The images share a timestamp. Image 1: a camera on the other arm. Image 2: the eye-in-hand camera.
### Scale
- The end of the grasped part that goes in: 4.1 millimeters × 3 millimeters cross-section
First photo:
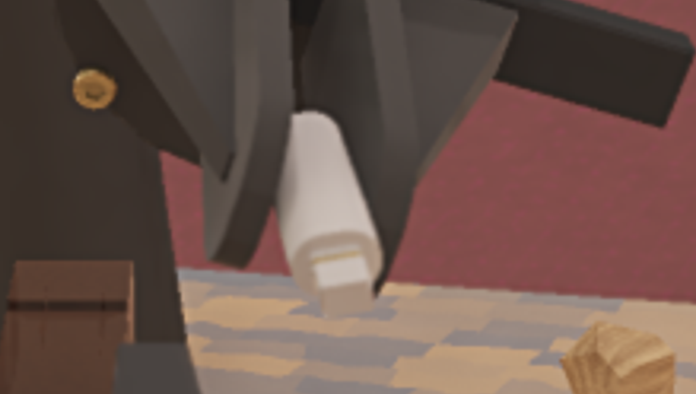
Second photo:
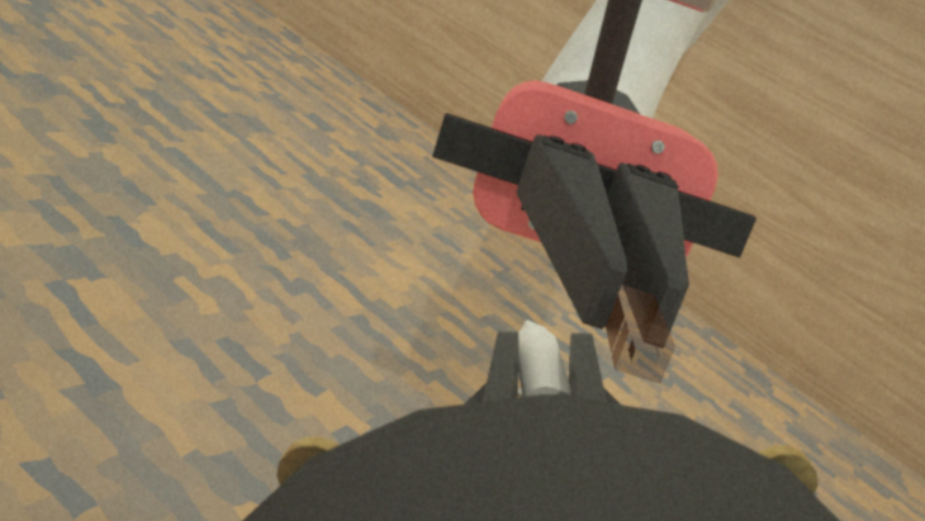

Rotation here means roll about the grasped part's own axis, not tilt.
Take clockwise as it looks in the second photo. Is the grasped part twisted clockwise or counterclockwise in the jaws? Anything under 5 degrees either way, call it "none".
clockwise
